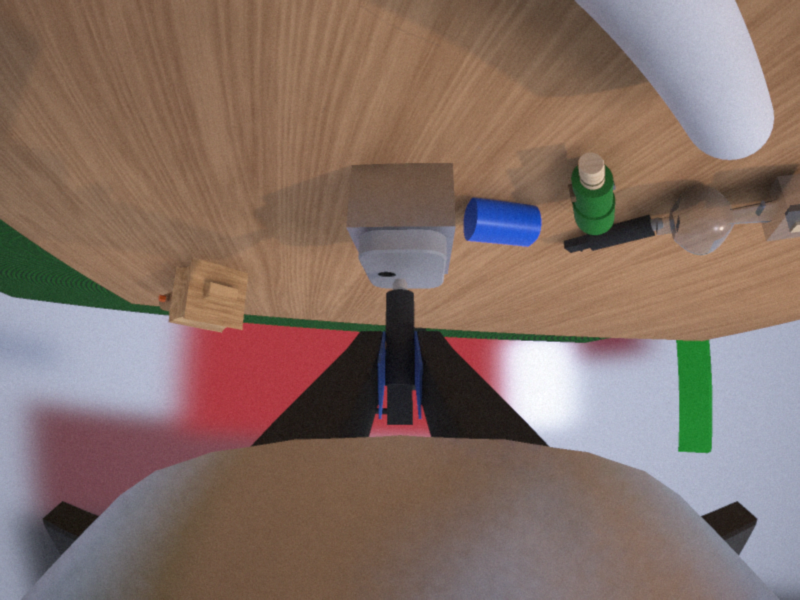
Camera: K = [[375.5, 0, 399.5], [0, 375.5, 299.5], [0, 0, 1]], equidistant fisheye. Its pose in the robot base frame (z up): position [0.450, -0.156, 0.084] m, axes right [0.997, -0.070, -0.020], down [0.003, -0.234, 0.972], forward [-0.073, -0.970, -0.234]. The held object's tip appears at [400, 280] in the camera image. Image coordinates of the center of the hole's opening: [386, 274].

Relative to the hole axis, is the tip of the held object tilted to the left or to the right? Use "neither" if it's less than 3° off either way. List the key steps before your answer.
Tip at [400, 280]
50 mm back along its center line: [400, 403]
If it were straight, that would be at [397, 403]
The difference has a component of 2.3 px to the right
At about 2.6 px/mm, that's 2.3 / 2.6 = 0.9 mm
Its rear end leans asin(0.9 / 50) = 1° that way, so its tip points to the left
Answer: neither
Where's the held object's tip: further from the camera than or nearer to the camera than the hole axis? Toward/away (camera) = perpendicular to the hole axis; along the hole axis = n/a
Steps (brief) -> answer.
Tip at [400, 280], hole at [386, 274]
Gap along the axis ≈ 3.8 mm
Pushed straight in, it lands at [400, 271]
Its miss has a component of 3.3 px nearer to the camera
Scale that way ≈ 0.72 px/mm
Offset = 3.3 / 0.72 = 4.6 mm
Answer: nearer
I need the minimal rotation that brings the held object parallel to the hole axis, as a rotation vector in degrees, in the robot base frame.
[6, -2, 0]
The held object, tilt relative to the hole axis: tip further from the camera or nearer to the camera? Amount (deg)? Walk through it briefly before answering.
If it were straight, the held object would be seen about 74° from end-on
It's seen about 67° from end-on
Its rear end leans 74 - 67 = 7° nearer to the camera, so its tip points further from the camera
Answer: further, 7°
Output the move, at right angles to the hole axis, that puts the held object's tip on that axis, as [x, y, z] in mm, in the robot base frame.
[-6.0, -4.0, 0.0]
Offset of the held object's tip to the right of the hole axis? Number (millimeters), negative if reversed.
5.6
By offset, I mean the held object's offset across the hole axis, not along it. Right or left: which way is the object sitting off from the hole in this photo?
right
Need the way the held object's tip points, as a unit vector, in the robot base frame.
[-0.03, -0.11, -0.99]
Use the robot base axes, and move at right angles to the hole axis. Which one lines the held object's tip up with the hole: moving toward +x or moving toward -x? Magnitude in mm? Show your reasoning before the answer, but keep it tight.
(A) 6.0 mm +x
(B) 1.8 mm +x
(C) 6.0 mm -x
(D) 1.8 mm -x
Move to the right ≈ -5.6 mm, along [1.00, -0.09, 0.00]
Move further from the camera ≈ 4.6 mm, along [-0.09, -1.00, 0.00]
x: -5.6 × 1.0 + 4.6 × -0.09 = -6.0 mm
Answer: C
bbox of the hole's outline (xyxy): [378, 271, 395, 276]
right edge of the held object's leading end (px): [405, 280]
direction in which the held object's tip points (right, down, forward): [0.00, -0.94, 0.34]
